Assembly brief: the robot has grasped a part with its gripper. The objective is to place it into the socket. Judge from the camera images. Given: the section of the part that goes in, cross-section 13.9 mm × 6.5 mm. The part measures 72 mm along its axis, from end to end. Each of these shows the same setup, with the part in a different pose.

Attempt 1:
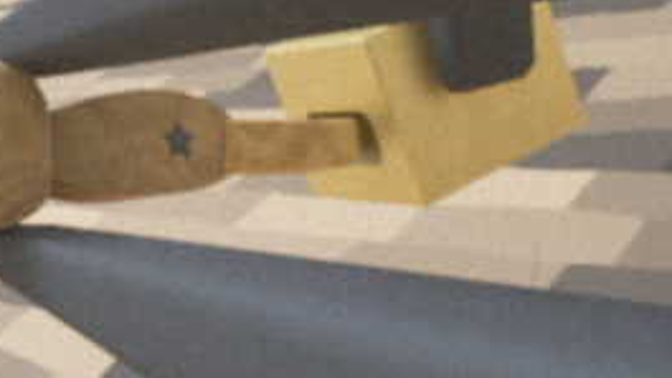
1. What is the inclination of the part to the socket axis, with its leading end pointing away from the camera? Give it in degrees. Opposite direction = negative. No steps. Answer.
11.6
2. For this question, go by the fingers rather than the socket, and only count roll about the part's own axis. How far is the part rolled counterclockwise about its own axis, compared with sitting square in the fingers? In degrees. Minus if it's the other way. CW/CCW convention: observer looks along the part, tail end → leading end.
6.1
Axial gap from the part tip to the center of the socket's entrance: 2.9 mm

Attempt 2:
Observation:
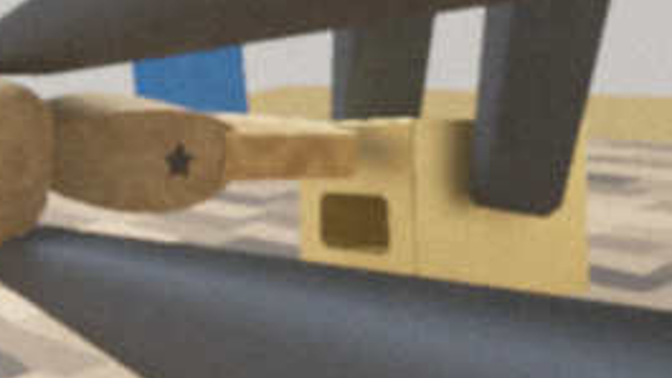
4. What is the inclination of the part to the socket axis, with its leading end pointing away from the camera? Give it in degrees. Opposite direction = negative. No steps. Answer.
3.3
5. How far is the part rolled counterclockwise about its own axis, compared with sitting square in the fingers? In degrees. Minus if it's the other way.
-10.1
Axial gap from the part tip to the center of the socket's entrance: 2.9 mm

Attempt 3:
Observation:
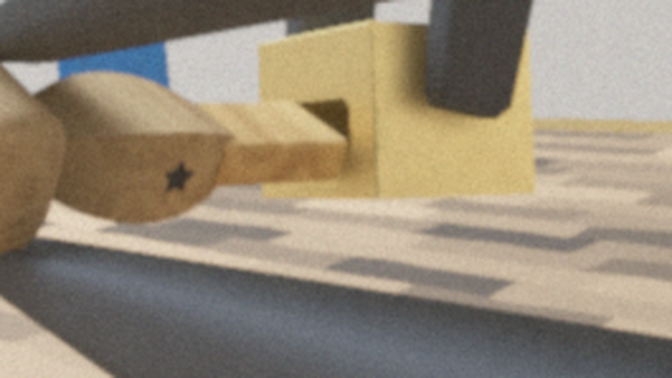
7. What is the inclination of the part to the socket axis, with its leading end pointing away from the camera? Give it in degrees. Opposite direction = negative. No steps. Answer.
3.8
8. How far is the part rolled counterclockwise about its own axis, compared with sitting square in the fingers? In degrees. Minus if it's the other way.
-28.4
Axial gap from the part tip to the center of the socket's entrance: 0.6 mm

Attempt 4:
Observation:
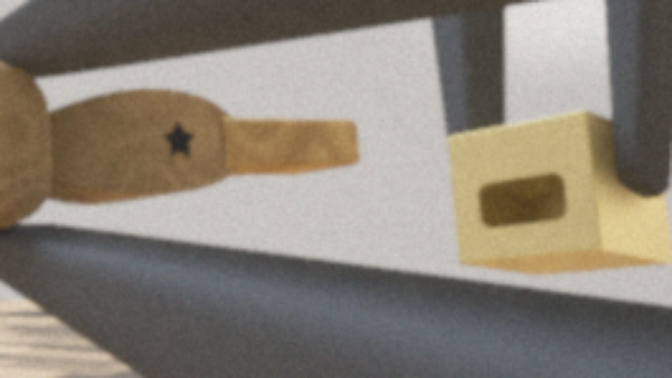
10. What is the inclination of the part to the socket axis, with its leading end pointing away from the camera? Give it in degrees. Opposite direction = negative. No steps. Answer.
-13.0
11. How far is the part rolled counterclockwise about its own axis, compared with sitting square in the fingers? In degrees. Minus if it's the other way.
6.7
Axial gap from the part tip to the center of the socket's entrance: 60.5 mm

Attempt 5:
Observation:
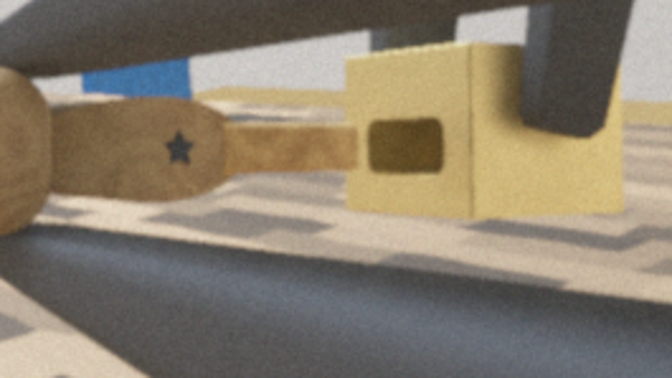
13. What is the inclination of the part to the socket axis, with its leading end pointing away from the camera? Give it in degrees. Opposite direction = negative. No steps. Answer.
0.0
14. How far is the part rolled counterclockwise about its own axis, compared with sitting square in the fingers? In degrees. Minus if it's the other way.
0.0
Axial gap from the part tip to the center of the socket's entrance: 14.0 mm
